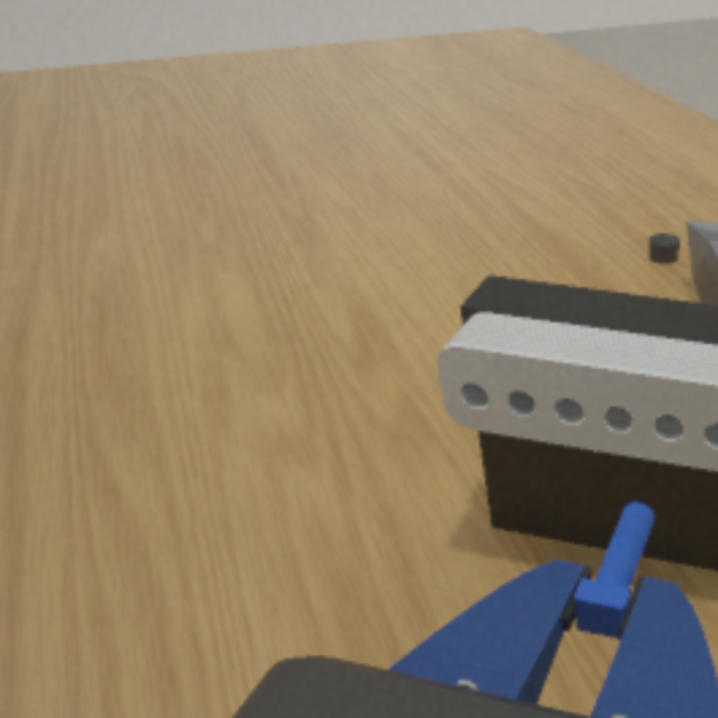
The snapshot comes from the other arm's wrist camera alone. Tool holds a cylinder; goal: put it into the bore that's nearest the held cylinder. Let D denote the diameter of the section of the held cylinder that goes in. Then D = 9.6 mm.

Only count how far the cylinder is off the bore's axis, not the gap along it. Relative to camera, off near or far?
Far
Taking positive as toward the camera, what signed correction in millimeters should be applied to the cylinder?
+4.4 mm
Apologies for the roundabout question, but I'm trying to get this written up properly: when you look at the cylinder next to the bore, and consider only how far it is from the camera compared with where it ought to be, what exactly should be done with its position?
Move it closer to the camera
